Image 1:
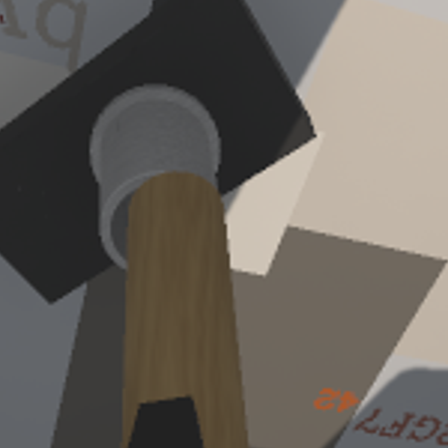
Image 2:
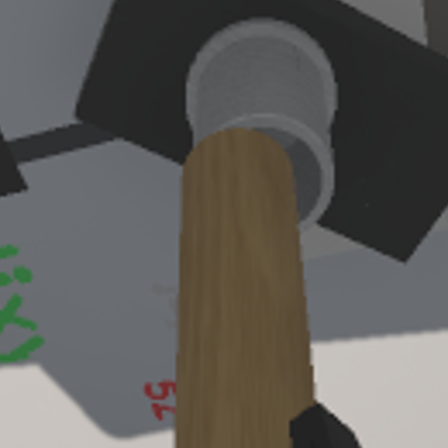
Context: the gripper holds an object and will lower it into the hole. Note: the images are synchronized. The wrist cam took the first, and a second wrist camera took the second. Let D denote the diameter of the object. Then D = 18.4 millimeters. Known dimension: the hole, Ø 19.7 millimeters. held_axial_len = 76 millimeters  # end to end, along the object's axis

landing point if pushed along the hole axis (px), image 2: [237, 178]
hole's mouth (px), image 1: [161, 229]
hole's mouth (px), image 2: [262, 183]
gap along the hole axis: 0 mm
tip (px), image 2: [237, 180]
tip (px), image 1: [176, 216]
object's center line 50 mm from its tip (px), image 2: [245, 396]
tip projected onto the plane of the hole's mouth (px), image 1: [176, 214]
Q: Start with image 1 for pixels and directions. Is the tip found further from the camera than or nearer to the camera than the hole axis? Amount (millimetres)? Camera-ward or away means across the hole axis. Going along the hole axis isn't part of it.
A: nearer, 3 mm
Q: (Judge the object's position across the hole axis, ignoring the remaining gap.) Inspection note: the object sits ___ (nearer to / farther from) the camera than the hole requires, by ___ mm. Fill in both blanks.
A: Nearer to, 3 mm
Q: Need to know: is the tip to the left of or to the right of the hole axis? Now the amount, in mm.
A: right, 3 mm
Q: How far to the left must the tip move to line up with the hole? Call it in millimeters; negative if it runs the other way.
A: 3
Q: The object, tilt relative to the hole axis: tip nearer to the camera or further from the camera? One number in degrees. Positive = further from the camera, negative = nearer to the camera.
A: 0
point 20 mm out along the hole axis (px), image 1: [166, 294]
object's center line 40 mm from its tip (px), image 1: [181, 358]
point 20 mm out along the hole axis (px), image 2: [264, 255]
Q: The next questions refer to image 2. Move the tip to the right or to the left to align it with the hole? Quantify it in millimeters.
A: right, 4 mm
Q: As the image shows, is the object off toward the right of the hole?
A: No
